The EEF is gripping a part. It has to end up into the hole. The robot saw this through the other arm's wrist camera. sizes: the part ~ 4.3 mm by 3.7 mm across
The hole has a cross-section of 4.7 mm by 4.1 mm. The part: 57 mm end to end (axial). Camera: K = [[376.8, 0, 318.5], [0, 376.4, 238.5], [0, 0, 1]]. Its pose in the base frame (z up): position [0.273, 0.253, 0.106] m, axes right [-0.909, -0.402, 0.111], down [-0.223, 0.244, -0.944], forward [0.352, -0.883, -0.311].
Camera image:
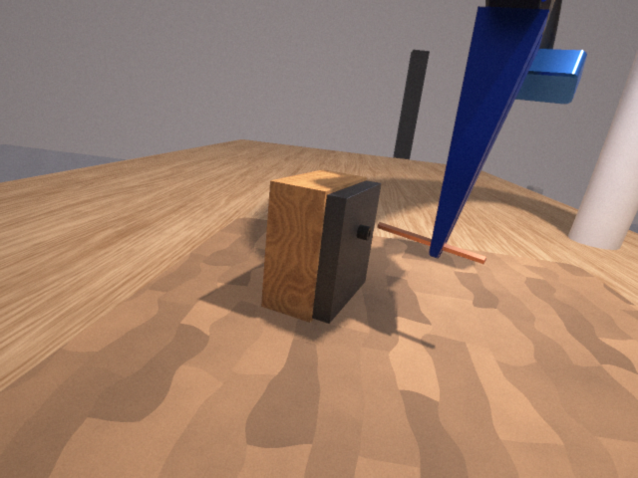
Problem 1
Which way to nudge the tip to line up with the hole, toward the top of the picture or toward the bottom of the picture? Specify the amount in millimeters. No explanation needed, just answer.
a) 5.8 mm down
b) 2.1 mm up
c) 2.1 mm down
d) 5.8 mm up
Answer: a
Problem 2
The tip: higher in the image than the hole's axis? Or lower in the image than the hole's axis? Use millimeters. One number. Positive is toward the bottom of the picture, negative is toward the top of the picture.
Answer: -5.8
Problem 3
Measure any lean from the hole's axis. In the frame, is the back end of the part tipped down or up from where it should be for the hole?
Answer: down
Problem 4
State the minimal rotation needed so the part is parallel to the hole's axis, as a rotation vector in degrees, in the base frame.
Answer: [0, 3, 10]
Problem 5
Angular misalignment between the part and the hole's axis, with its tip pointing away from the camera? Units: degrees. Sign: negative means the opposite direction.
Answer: 9
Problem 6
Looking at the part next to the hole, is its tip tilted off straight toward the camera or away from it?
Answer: Its tip is tilted off away from the camera.
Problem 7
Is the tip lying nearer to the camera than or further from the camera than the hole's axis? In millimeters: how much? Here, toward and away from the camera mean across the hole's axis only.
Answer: Hard to tell from this view: somewhere between 8.0 mm nearer and 2.0 mm further. A closer look or another angle would help.
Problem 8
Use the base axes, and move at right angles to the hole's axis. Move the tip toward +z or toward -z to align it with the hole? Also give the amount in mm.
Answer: -z, 6.0 mm
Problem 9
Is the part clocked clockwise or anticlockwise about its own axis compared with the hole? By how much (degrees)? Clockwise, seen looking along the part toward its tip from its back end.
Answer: Can't tell exactly from this view: probably between 32 deg clockwise and 28 deg anticlockwise. I'd look again from closer, or from another side.
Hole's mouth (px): (369, 233)
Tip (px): (378, 225)
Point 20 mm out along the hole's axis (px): (404, 241)
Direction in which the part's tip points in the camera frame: [-0.82, -0.32, 0.48]
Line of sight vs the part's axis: 69 deg
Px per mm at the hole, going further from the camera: 0.4
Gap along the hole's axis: 4.5 mm
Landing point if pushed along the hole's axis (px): (371, 223)
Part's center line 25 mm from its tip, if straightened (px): (424, 235)
